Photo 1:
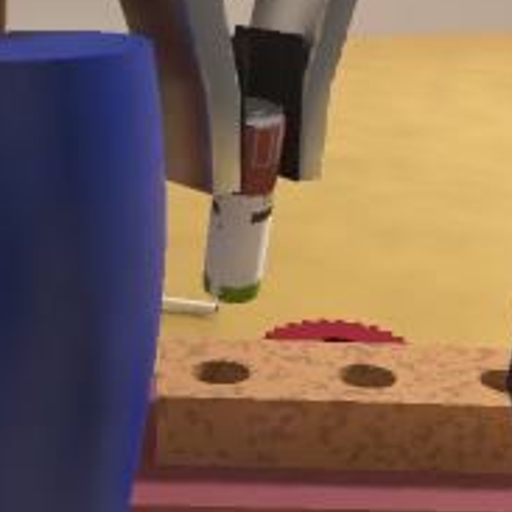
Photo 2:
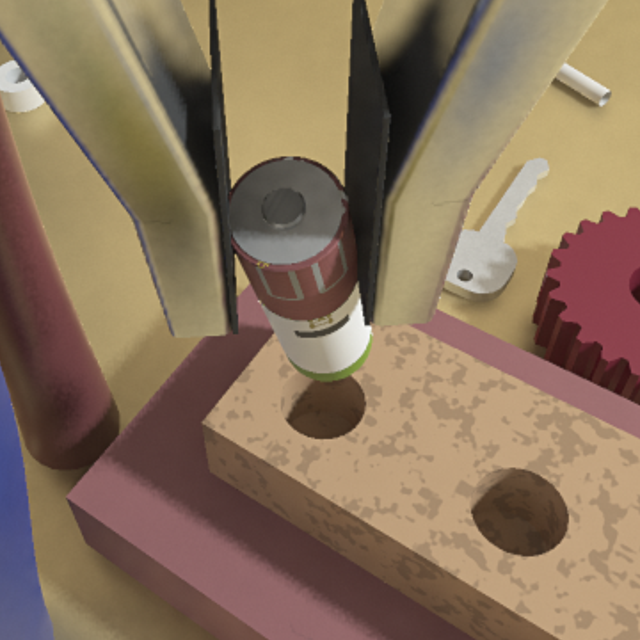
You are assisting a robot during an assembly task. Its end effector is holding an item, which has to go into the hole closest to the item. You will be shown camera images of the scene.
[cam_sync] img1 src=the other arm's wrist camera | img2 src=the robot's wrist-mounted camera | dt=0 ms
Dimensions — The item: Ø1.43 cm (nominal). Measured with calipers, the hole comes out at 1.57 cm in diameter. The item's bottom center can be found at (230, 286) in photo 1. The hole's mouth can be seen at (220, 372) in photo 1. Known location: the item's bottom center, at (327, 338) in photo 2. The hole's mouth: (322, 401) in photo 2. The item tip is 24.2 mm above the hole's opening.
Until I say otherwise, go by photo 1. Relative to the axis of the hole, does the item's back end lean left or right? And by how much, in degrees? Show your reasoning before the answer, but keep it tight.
Bottom at (230, 286)
50 mm back along its center line: (253, 111)
If it were straight, that would be at (236, 86)
The difference has a component of 17.6 px right
At about 4.43 px/mm, that's 17.6 / 4.43 = 4.0 mm
Its back end leans asin(4.0 / 50) = 5° that way, so its bottom points left
=> 5° right
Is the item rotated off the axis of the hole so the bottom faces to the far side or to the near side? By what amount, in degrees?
19° to the far side
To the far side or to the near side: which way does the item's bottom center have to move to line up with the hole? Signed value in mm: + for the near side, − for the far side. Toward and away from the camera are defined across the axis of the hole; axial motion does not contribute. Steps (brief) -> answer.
Photo 1: bottom at (230, 286), hole at (220, 372)
Photo 2: bottom at (327, 338), hole at (322, 401)
Let g be the gap along the axis, d the offset away from photo 1's camera, and s the offset to the right in photo 1
s ≈ 2.0 mm
In photo 1 it looks 21.3 mm out along the axis: 0.92 g + 0.39 d = 21.3
In photo 2 it looks 0.5 mm across the axis (right is positive): 0.53 d + 0.85 s = 0.5
Solving: g = 24.1 mm, d = -2.3 mm
=> -2.3
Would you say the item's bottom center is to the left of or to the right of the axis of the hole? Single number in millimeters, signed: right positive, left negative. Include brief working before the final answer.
Bottom at (230, 286), hole at (220, 372)
Gap along the axis ≈ 24.2 mm
Pushed straight in, it lands at (227, 376)
Its miss has a component of 7.7 px right
Scale that way ≈ 3.91 px/mm
Offset = 7.7 / 3.91 = 2.0 mm
=> +2.0
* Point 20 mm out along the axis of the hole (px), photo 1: (222, 299)
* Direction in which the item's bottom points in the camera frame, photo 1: [-0.04, 0.66, 0.75]
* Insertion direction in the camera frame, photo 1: [0.01, 0.87, 0.49]
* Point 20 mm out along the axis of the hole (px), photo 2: (324, 338)
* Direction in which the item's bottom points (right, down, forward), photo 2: [0.22, 0.35, 0.91]
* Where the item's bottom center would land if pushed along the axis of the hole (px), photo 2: (324, 415)
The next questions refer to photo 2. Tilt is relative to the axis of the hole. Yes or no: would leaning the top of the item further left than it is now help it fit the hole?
no
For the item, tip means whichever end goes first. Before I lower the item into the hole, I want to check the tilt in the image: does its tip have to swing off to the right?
No
